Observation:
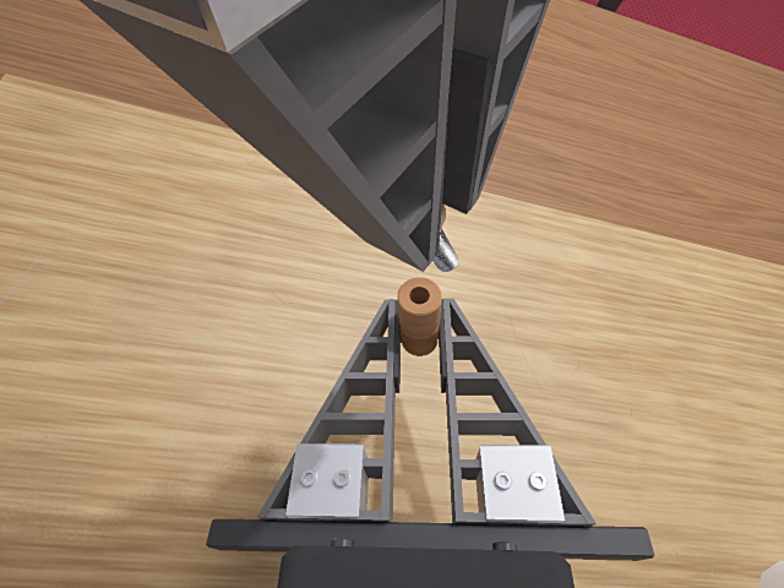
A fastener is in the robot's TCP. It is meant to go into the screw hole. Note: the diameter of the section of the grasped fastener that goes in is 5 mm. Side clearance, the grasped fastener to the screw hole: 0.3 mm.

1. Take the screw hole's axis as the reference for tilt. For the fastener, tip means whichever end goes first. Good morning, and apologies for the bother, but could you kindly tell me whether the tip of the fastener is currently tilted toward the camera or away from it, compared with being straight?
Away
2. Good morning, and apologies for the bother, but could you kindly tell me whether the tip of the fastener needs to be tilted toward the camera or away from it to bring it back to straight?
Toward
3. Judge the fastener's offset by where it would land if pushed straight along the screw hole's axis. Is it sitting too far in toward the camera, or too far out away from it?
Too far in toward the camera
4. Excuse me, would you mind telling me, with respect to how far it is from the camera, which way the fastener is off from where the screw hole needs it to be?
Too near the camera
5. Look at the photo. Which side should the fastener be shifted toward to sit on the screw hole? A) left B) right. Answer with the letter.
A
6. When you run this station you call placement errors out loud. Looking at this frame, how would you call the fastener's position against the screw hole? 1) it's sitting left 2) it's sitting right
2
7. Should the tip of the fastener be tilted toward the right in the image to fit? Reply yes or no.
no
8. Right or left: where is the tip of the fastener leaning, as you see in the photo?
right
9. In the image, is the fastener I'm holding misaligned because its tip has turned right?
Yes
